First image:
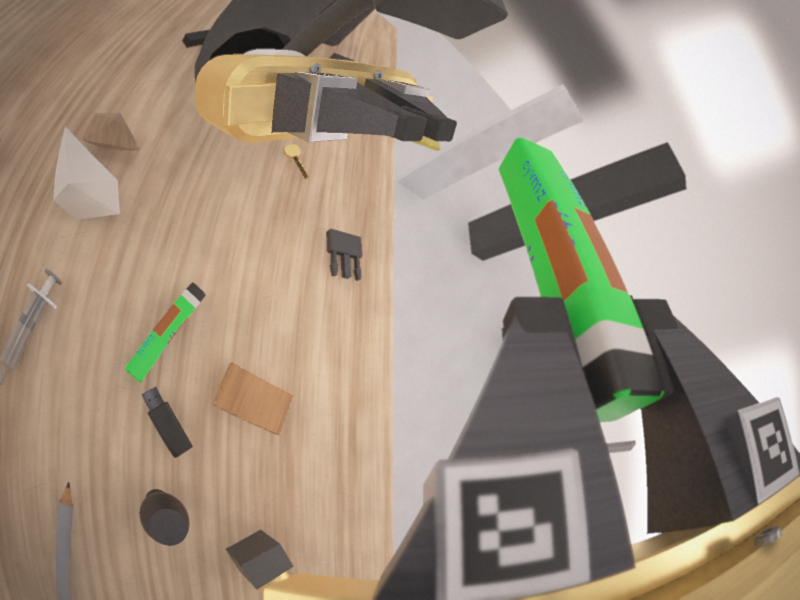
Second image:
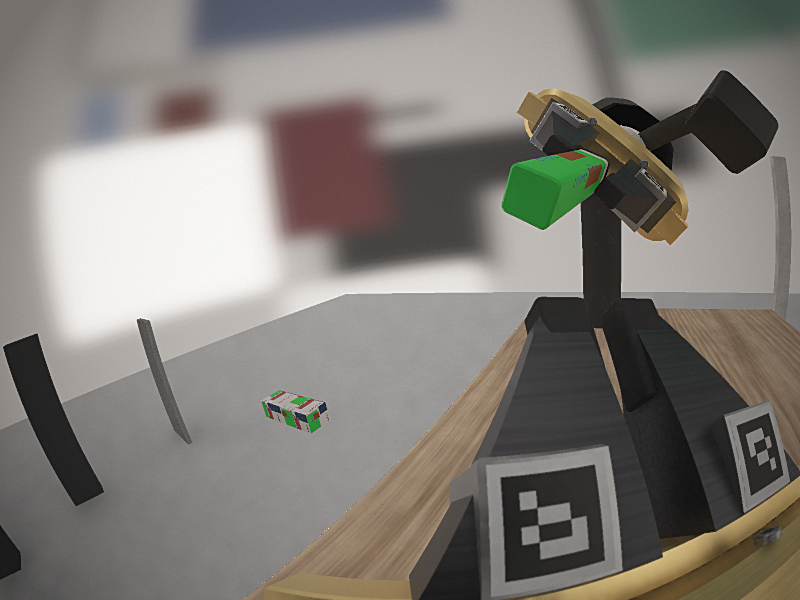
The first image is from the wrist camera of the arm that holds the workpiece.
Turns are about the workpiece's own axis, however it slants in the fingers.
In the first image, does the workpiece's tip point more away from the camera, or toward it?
Away

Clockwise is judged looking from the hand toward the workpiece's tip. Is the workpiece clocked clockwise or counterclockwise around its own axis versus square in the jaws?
Clockwise

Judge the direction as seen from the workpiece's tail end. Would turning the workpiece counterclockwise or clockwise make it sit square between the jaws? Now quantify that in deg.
Counterclockwise, 17°
